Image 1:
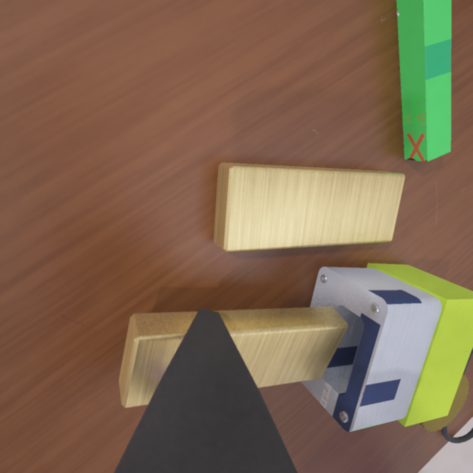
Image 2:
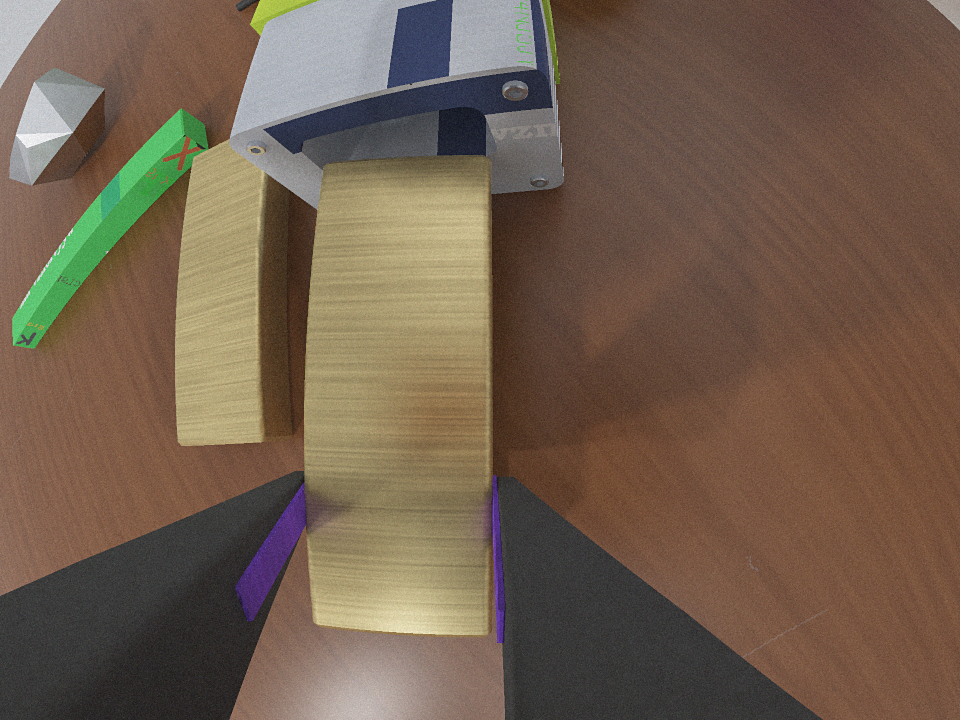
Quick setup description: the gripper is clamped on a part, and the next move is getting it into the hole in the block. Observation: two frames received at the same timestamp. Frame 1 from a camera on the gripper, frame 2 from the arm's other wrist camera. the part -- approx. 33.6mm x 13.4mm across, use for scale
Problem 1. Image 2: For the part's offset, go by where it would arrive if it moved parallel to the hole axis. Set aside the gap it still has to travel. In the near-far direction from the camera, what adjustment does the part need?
Move it nearer the camera.

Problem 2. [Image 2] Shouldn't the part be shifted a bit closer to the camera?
Yes

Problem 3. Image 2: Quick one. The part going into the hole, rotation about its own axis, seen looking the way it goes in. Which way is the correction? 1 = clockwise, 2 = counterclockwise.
2

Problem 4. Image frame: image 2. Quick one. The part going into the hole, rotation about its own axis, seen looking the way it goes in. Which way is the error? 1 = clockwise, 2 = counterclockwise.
1

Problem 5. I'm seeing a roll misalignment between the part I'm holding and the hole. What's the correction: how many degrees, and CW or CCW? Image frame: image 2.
13.4° CCW

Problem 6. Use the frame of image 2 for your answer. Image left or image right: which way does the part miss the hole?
Image right

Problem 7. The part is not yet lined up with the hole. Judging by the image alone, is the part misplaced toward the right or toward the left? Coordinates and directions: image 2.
Toward the right

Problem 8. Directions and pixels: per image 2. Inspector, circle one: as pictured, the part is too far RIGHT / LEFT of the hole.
Right
